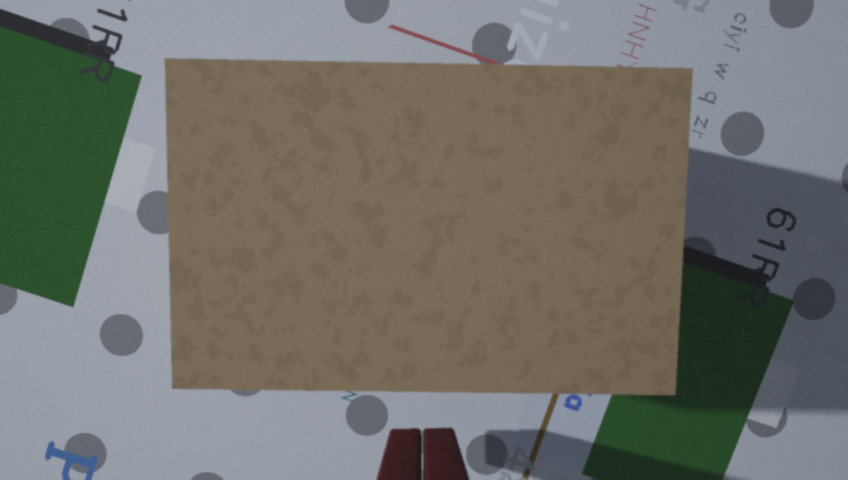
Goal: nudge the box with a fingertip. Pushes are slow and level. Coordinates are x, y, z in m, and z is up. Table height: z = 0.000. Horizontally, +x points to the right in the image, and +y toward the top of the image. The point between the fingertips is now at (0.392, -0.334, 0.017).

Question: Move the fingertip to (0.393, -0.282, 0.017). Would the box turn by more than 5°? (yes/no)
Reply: no

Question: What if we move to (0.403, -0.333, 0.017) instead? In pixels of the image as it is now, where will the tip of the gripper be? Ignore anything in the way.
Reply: (458, 443)
